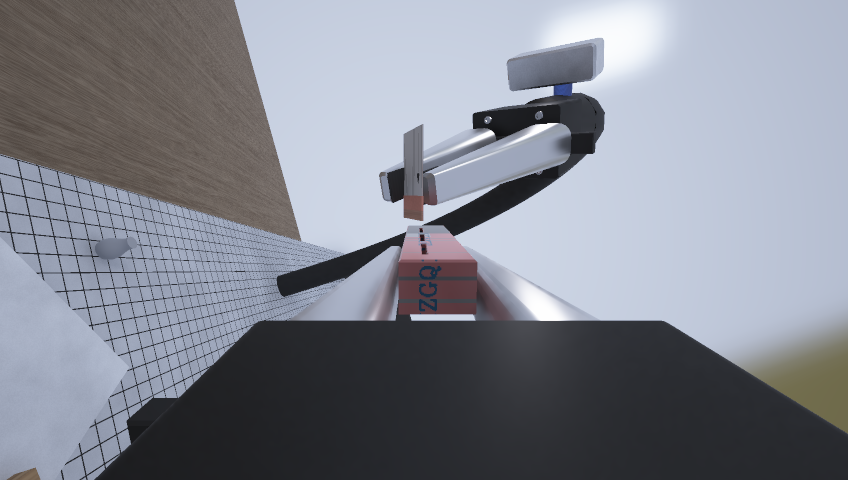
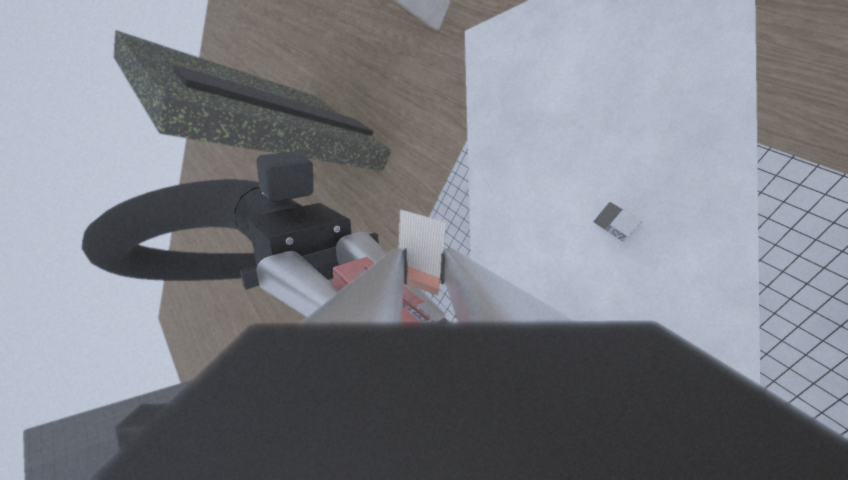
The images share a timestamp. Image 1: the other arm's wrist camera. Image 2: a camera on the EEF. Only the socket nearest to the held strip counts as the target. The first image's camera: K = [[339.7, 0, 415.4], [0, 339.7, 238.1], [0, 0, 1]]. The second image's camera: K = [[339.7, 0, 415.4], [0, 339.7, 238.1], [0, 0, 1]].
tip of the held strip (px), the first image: (412, 219)
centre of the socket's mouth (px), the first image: (422, 237)
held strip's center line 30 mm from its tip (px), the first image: (412, 147)
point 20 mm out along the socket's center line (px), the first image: (422, 191)
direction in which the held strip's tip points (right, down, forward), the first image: [0.00, 0.99, 0.13]
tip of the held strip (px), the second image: (417, 287)
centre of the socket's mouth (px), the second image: (412, 306)
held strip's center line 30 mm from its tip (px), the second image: (421, 231)
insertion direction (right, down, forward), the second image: [-0.06, 0.89, 0.45]
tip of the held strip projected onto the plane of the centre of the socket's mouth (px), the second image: (416, 300)
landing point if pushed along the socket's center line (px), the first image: (412, 237)
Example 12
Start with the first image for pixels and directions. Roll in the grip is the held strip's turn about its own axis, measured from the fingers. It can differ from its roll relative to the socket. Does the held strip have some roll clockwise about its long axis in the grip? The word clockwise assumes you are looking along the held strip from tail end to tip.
yes
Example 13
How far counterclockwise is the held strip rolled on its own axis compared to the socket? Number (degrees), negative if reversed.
20
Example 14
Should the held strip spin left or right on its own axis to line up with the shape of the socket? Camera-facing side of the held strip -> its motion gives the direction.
left
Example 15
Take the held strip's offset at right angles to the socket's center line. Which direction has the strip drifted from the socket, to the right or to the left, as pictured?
It has drifted to the left.
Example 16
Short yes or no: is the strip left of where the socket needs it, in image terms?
Yes
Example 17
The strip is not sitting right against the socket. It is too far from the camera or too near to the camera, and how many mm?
Too near to the camera, by 2 mm.
